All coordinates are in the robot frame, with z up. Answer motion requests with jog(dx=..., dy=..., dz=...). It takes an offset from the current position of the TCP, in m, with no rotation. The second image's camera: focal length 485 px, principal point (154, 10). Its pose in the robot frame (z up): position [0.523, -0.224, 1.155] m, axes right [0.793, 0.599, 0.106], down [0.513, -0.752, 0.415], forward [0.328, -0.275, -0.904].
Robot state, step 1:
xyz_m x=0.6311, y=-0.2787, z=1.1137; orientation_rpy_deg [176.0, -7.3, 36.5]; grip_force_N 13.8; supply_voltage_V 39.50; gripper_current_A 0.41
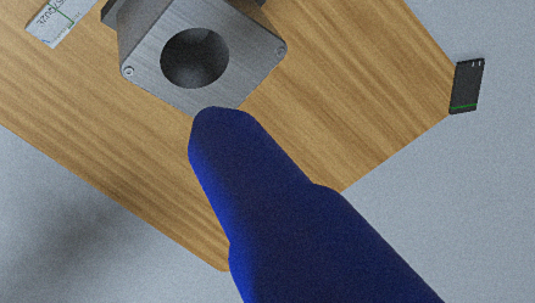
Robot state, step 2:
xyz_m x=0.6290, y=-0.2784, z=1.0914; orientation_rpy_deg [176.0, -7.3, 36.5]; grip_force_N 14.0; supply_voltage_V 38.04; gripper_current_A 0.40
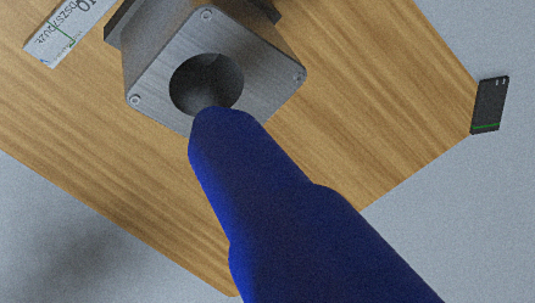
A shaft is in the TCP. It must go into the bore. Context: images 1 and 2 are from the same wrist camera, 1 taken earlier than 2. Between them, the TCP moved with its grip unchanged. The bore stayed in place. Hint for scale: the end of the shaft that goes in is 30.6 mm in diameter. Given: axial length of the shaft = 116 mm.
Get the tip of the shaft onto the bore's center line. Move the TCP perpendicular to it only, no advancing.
jog(dx=0.0006, dy=0.0040, dz=0.0000)
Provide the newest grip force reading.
14.0 N
